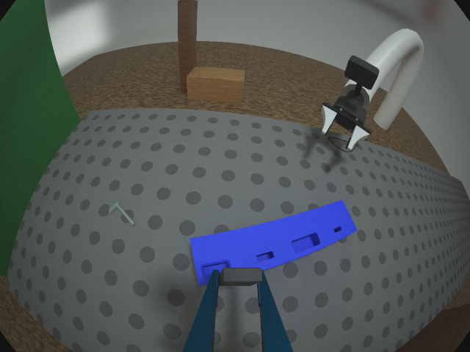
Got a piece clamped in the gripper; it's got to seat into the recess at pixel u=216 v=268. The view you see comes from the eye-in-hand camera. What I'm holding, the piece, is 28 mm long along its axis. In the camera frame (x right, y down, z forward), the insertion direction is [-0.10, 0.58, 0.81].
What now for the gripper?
Tilt the piece's top 5° left and 6° down in the image, pivoting on its leading end. Twist it 15° counterclockwise, as seen from its top. Move the piece 15.1 mm left and 12.8 mm up in the image. Then push it straight in.
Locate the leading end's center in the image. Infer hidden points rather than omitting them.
[235, 280]
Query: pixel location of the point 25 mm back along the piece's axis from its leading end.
[242, 275]
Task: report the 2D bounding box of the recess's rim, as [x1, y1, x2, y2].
[201, 260, 230, 276]
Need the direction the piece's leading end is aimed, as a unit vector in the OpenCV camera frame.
[-0.18, 0.65, 0.74]
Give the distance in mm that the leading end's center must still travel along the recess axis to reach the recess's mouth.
Hard to tell when looking along the axis: about 32 to 51 mm. A side view would settle it.
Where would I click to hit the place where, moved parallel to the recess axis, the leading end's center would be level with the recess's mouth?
[231, 281]
